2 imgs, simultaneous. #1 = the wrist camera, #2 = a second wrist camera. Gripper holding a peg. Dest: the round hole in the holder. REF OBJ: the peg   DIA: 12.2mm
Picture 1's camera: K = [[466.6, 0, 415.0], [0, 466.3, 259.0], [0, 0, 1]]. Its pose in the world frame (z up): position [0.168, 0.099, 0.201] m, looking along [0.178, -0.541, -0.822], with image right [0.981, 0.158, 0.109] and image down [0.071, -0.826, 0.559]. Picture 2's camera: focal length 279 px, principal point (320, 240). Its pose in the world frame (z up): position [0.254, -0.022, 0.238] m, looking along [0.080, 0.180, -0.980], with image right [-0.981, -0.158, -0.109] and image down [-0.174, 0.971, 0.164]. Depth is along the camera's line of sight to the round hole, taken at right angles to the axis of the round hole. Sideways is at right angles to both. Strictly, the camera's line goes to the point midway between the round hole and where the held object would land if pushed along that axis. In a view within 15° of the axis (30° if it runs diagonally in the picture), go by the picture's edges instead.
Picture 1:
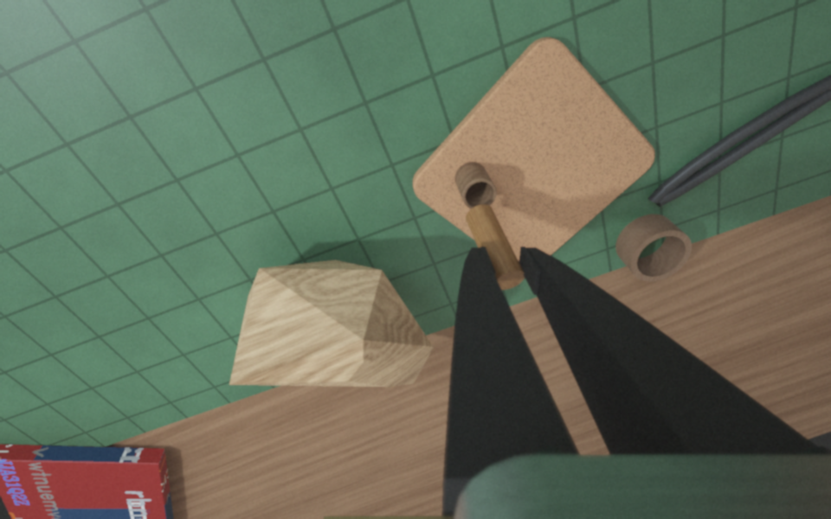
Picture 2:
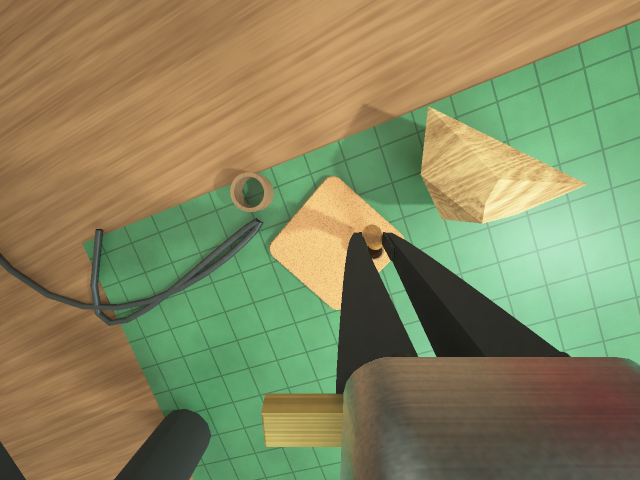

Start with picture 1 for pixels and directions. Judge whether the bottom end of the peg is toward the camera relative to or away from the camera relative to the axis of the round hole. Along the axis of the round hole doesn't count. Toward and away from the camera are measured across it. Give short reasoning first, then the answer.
Picture 1: tip at (479, 214), round hole at (479, 195)
Picture 2: tip at (375, 241), round hole at (374, 250)
Let g be the gap along the axis, d the offset away from picture 1's camera, and s the offset to the right in picture 1
s ≈ -3.8 mm
In picture 1 it looks 7.4 mm out along the axis: 0.5 g + 0.87 d + 0.02 s = 7.4
In picture 2 it looks -5.9 mm out along the axis: 0.22 g - 0.97 d + 0.06 s = -5.9
Solving: g = 3.4 mm, d = 6.6 mm
Answer: Away
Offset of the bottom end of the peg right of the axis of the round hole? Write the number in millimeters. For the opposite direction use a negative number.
-3.8
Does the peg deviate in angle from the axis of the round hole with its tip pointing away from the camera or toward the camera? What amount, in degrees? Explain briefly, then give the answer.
If it were straight, the peg would be seen about 32° from end-on
It's seen about 51° from end-on
Its tail end leans 51 - 32 = 19° away from the camera, so its tip points toward the camera
Answer: Toward, 19 degrees
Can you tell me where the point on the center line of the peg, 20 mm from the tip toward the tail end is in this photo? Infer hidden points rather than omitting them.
(495, 249)
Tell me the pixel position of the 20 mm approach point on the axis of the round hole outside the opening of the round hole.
(491, 217)
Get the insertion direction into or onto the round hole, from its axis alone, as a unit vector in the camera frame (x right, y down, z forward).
[-0.11, -0.56, 0.82]
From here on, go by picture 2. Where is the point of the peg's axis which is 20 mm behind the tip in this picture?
(373, 237)
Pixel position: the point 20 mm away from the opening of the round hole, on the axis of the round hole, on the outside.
(376, 256)
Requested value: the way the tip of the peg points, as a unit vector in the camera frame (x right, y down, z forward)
[0.25, 0.14, 0.96]
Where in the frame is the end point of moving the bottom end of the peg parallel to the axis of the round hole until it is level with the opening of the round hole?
(375, 241)
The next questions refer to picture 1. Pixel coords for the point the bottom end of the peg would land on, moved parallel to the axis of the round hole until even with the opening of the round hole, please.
(477, 210)
